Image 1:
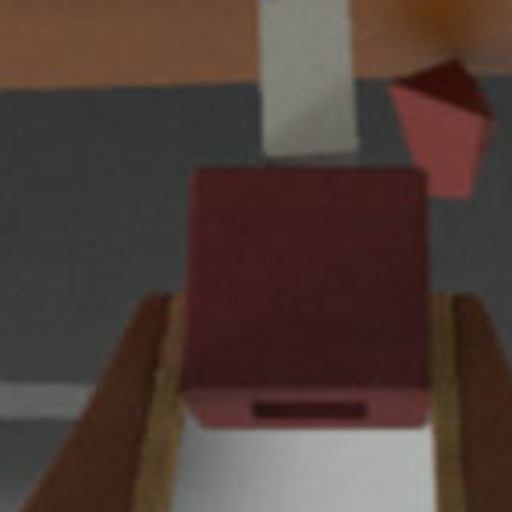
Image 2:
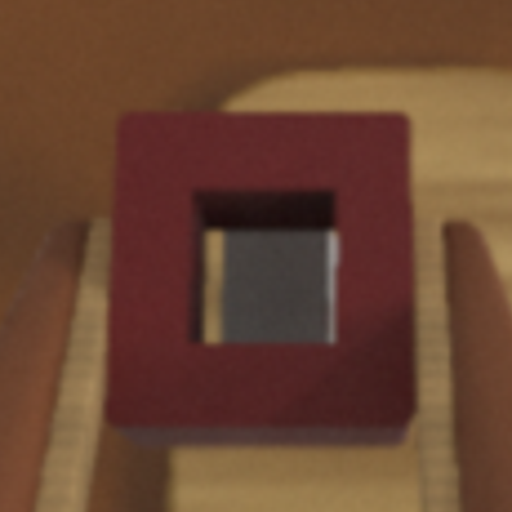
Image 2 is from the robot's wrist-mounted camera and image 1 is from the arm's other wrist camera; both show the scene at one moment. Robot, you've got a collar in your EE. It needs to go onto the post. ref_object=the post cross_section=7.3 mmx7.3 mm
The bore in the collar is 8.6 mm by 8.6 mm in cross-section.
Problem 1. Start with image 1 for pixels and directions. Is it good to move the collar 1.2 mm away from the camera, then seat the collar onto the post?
No. Swing the collar's rear end 4° right, pivoting on its leading end. Then make that move, and slide it straight on.
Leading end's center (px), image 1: (313, 199)
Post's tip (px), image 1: (312, 167)
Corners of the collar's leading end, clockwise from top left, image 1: (190, 166), (429, 166), (423, 228), (211, 228)
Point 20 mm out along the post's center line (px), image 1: (325, 428)
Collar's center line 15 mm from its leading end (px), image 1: (310, 397)
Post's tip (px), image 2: (275, 287)
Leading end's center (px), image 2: (271, 299)
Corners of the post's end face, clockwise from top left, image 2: (222, 231), (330, 229), (330, 344), (220, 345)
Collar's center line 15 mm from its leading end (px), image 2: (262, 266)
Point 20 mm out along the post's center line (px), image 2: (242, 243)
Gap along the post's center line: 2.9 mm
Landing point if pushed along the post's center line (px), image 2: (275, 305)
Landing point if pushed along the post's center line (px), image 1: (312, 163)
